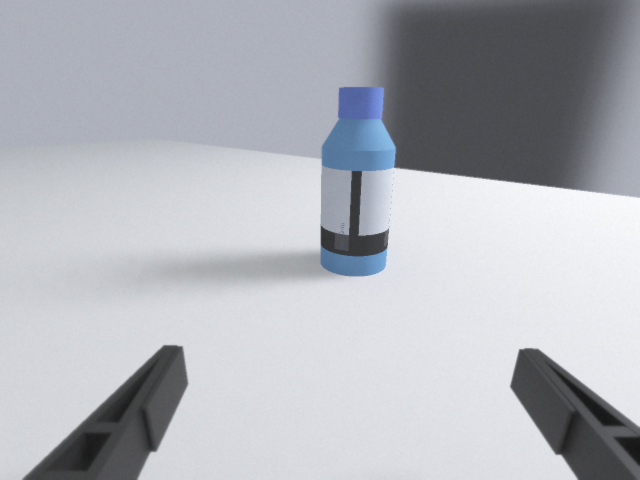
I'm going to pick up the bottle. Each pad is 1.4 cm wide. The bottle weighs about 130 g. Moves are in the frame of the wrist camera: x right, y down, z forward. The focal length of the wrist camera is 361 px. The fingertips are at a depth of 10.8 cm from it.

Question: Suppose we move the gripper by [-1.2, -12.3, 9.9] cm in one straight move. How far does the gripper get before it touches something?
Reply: All the way

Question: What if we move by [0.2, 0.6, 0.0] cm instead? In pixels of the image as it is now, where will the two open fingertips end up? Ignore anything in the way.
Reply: [193, 385] and [520, 388]

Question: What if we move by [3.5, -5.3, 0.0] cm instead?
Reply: [302, 188] and [629, 191]

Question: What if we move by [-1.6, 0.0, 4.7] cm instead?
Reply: [188, 327] and [416, 329]

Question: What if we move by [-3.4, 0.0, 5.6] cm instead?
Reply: [156, 322] and [373, 324]

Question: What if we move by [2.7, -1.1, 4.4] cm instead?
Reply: [289, 303] and [522, 305]

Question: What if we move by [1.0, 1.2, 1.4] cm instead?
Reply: [230, 388] and [521, 390]

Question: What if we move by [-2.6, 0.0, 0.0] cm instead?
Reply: [99, 364] and [427, 367]

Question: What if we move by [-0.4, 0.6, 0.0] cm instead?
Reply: [171, 385] and [499, 388]
